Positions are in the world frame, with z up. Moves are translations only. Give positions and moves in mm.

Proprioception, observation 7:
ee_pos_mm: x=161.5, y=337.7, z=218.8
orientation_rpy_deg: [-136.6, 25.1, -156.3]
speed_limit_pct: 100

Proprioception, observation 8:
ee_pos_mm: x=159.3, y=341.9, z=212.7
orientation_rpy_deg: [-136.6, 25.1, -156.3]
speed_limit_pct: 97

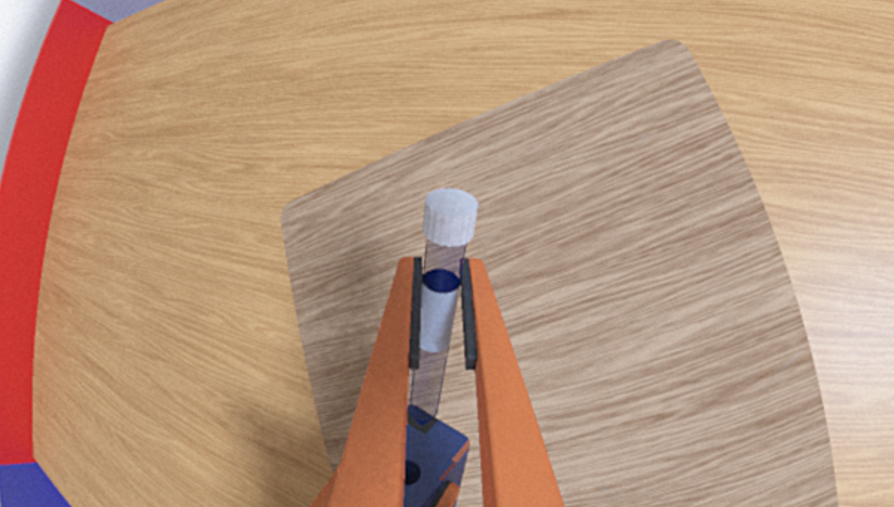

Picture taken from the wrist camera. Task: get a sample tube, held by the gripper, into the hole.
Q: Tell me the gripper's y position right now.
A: 341.9 mm
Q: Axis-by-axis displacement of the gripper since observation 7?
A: x=-2.2, y=4.2, z=-6.1
